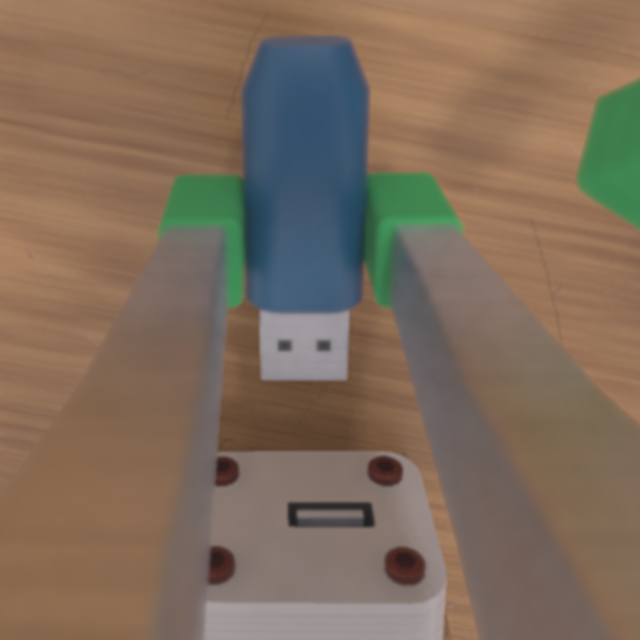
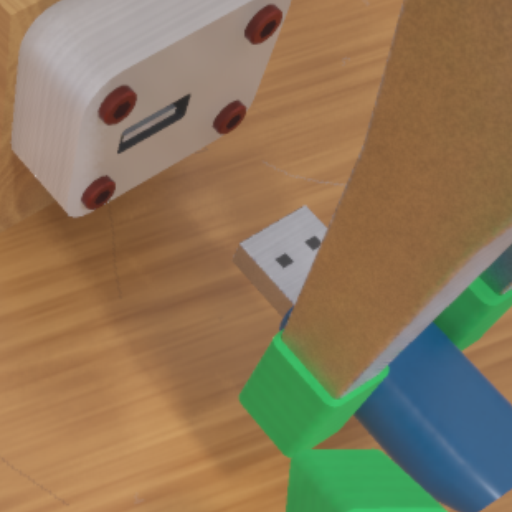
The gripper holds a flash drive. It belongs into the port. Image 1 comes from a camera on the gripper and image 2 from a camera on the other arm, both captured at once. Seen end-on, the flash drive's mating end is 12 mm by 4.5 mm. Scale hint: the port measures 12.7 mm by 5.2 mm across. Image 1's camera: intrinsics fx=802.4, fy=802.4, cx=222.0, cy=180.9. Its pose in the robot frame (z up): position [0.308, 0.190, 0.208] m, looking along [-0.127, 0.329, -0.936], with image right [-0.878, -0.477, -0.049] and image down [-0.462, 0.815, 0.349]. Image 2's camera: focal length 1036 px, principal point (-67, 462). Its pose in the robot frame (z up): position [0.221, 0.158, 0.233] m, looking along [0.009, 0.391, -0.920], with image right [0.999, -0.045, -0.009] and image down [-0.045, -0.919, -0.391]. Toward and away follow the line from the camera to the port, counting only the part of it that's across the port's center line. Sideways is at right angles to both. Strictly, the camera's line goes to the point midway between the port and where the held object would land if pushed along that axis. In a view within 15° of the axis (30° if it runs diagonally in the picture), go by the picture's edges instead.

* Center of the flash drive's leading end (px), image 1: (303, 372)
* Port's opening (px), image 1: (330, 514)
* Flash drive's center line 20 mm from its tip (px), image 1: (304, 243)
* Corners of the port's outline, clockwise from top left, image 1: (286, 501), (371, 501), (376, 527), (287, 527)
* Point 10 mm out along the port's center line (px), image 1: (330, 458)
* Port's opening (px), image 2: (154, 124)
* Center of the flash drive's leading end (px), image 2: (267, 232)
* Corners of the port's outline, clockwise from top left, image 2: (122, 131), (192, 91), (184, 117), (116, 155)
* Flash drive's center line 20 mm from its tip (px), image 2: (362, 336)
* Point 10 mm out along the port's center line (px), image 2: (197, 170)
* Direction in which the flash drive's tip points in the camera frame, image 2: [-0.54, -0.78, 0.32]
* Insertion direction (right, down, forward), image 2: [-0.55, -0.76, 0.33]
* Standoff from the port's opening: 22 mm
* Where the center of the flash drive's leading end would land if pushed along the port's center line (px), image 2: (169, 128)
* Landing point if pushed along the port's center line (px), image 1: (304, 497)
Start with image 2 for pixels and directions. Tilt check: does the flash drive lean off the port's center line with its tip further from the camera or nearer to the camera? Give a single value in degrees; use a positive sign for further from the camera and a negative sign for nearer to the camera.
0.0
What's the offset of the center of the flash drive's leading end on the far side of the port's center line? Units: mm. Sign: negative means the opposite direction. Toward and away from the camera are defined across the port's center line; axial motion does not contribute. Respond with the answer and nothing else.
5
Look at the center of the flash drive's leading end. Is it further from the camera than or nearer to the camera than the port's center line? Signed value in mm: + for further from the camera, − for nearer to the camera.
5
